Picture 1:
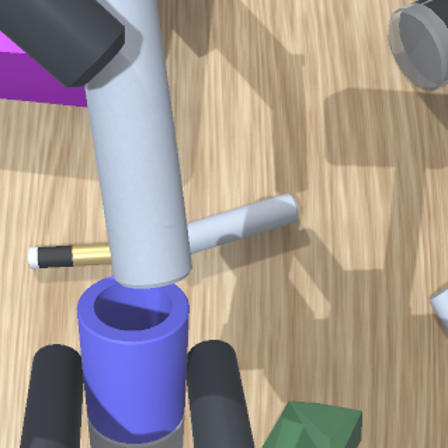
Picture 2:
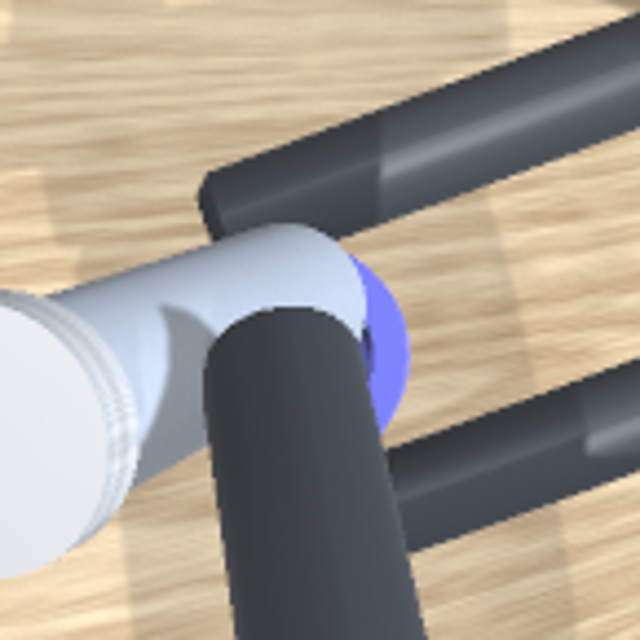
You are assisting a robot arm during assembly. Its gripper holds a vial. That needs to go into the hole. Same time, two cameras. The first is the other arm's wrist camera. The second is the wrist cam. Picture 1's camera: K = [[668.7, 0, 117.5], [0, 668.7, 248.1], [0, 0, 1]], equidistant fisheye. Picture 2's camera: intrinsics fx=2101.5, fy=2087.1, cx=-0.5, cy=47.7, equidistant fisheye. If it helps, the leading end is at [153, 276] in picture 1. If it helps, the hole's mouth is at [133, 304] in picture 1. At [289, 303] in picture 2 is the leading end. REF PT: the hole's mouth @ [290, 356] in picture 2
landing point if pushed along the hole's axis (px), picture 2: [292, 310]
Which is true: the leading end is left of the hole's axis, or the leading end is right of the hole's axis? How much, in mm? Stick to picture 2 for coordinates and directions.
right, 0.2 mm
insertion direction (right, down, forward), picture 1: [0.04, 0.83, 0.56]
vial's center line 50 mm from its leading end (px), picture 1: [115, 9]
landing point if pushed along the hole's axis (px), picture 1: [153, 309]
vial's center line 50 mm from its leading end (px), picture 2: [70, 400]
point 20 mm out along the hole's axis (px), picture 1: [130, 219]
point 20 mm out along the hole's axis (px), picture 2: [284, 342]
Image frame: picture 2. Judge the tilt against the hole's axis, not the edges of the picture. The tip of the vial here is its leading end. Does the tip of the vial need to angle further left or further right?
Further left
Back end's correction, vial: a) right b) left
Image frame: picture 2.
a
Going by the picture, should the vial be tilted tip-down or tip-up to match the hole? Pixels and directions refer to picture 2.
tip-down
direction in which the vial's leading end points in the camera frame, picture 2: [0.43, -0.02, 0.90]
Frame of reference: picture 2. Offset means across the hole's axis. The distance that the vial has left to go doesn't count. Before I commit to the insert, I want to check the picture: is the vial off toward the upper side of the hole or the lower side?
It's off toward the upper side in the picture.
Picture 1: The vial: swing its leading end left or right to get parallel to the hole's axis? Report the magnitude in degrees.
left, 7°
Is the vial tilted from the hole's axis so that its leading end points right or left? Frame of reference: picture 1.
right
